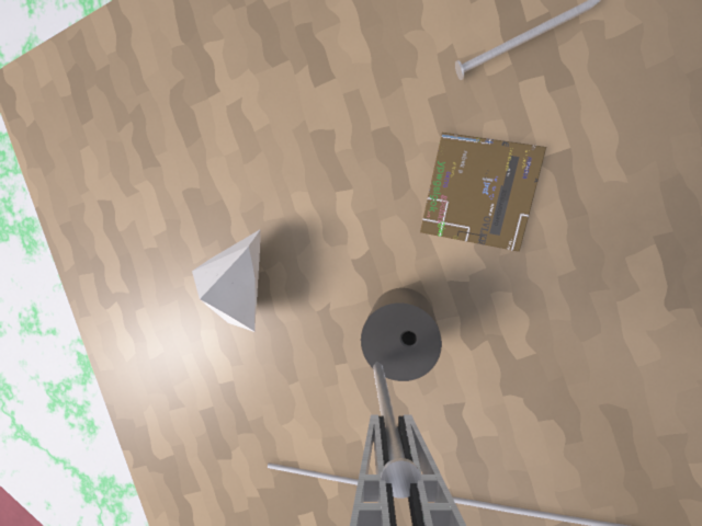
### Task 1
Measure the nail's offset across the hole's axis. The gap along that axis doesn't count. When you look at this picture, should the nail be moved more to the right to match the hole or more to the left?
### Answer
right
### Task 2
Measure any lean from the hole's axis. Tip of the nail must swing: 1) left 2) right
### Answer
2
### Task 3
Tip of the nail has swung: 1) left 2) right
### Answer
1
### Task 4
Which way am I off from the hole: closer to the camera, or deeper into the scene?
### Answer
Deeper into the scene.
